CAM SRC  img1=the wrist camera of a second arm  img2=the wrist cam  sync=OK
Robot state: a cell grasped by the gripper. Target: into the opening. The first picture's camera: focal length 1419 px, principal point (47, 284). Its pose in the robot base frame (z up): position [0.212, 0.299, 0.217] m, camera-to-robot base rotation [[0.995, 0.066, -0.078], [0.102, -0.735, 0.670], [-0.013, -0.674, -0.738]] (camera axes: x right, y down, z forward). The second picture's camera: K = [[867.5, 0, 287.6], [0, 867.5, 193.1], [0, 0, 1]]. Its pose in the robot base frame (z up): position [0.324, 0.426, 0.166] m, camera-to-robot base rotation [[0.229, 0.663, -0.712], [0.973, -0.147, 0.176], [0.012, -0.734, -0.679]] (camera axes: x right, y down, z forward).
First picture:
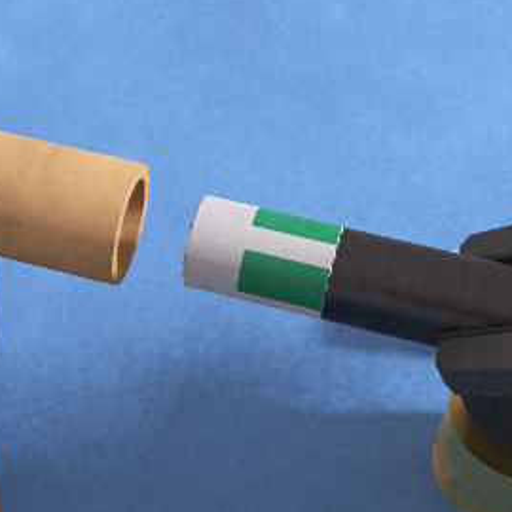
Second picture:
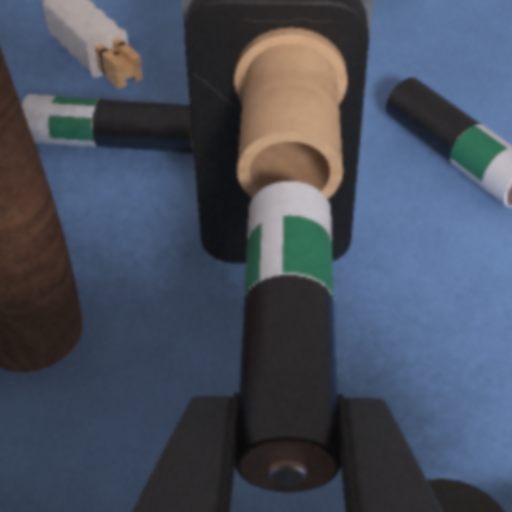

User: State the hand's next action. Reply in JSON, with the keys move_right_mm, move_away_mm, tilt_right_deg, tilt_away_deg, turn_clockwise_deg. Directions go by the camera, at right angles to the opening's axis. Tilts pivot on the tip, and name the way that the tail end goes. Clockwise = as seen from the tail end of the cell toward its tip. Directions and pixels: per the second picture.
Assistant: {"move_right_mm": 0.0, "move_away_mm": 0.0, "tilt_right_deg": 0, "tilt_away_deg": 0, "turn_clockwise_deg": 0}
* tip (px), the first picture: (193, 240)
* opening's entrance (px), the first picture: (131, 225)
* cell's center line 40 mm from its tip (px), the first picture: (457, 302)
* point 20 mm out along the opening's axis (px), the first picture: (257, 255)
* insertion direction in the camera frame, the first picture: [-0.94, -0.24, 0.23]
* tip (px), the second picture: (289, 210)
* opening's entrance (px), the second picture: (290, 172)
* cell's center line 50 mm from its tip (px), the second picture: (287, 468)
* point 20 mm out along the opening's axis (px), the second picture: (289, 251)
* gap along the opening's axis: 10.1 mm
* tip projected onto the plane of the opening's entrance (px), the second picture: (290, 172)
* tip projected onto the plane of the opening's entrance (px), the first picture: (131, 225)

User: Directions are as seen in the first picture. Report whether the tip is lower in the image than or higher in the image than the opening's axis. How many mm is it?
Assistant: 0.0 mm
